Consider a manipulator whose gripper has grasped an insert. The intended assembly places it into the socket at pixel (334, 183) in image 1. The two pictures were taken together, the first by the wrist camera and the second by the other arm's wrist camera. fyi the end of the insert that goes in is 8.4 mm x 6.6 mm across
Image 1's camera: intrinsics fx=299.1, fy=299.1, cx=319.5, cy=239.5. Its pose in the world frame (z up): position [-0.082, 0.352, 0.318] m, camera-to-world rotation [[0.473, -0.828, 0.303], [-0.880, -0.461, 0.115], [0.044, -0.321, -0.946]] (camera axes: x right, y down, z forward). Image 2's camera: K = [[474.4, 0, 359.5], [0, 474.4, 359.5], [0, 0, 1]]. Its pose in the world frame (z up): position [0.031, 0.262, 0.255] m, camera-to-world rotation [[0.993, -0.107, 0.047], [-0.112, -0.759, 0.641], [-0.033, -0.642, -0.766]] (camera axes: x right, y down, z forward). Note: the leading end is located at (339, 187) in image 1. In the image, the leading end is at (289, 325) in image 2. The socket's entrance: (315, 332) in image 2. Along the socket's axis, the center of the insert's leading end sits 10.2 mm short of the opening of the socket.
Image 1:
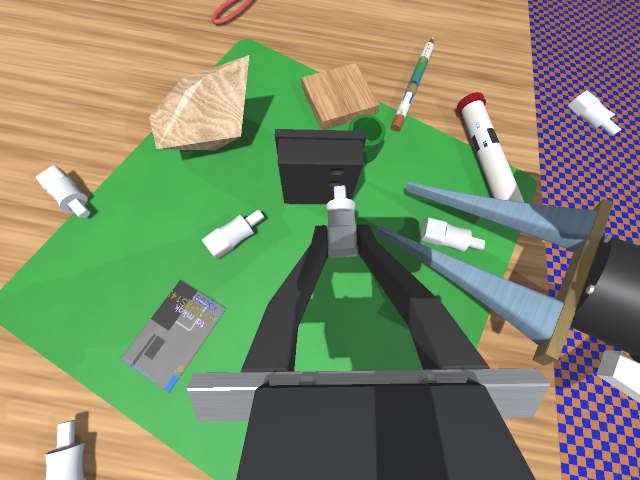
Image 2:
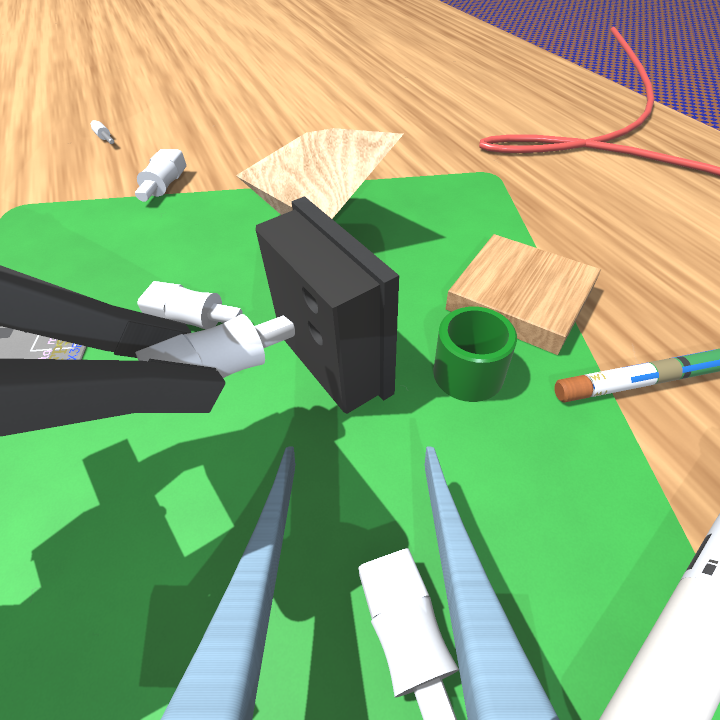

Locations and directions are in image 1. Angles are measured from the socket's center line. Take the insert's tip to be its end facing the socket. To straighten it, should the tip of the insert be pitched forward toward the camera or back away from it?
The tip should be pitched forward toward the camera.
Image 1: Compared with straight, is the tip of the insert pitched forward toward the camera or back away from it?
The tip is pitched back away from the camera.
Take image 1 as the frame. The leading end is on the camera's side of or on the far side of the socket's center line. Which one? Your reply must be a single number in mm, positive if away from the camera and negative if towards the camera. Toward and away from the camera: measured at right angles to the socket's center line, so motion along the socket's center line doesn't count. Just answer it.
-11.9
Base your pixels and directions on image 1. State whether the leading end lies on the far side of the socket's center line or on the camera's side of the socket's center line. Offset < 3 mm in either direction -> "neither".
camera's side
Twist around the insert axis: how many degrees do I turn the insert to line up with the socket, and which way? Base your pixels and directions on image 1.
13°, clockwise
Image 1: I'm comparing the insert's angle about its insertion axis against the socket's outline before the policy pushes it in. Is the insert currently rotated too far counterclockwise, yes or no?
Yes.
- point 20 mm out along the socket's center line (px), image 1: (335, 208)
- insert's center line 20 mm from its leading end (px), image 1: (341, 213)
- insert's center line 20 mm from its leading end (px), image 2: (235, 345)
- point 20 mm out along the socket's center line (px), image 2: (268, 357)
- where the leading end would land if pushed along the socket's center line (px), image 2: (314, 312)
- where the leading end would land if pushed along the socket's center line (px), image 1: (339, 174)
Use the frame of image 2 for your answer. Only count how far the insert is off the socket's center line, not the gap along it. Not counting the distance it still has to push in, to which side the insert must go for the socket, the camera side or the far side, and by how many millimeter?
To the far side, 10.4 mm.
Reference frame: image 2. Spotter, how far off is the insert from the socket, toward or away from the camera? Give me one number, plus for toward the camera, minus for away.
+10.4 mm
